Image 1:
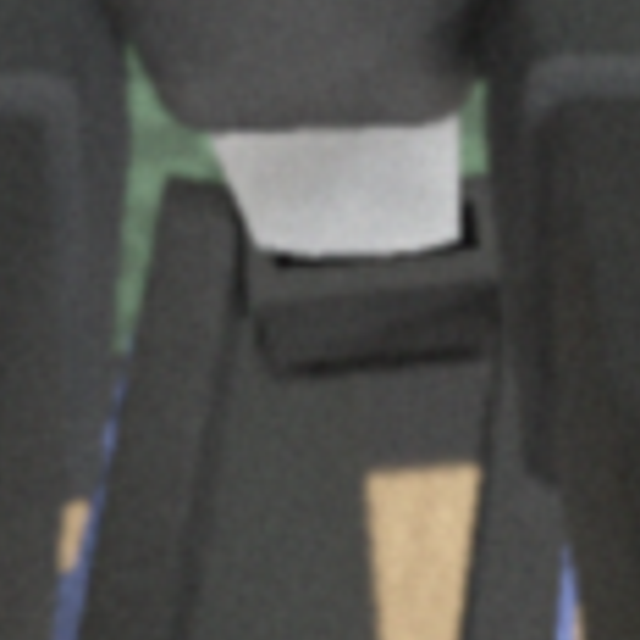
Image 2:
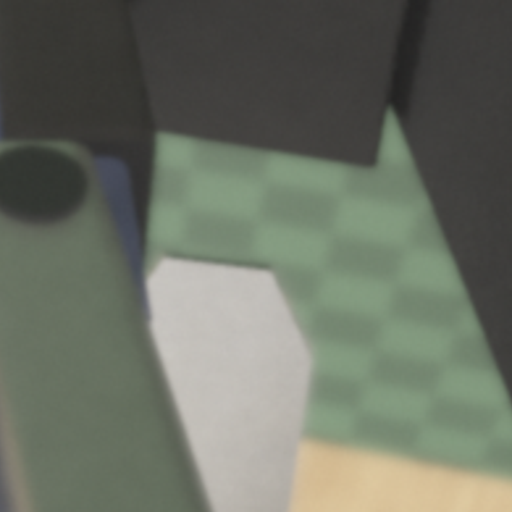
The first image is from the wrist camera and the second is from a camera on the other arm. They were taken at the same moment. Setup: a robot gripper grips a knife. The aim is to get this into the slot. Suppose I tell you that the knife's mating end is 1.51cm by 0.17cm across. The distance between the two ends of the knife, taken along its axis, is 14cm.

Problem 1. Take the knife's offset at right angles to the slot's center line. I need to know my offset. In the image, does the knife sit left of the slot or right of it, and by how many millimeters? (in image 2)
Right of it, 1.2 mm

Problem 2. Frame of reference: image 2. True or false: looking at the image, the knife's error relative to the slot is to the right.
True

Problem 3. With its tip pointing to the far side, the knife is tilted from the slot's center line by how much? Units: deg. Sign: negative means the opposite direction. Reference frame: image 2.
0

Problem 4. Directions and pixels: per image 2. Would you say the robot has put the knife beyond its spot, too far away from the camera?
No

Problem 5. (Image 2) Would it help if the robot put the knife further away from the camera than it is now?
Yes

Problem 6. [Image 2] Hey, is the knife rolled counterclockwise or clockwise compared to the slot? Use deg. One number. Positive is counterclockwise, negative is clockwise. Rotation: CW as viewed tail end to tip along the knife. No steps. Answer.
-4
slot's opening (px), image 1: (374, 235)
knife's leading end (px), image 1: (361, 247)
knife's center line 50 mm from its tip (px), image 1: (332, 115)
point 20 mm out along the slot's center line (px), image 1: (371, 192)
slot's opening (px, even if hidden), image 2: (220, 108)
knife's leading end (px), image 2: (217, 260)
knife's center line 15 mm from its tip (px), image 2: (202, 403)
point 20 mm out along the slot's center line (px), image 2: (195, 311)
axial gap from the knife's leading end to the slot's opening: 11.9 mm
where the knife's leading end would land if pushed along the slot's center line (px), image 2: (234, 135)
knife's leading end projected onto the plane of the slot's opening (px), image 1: (363, 270)
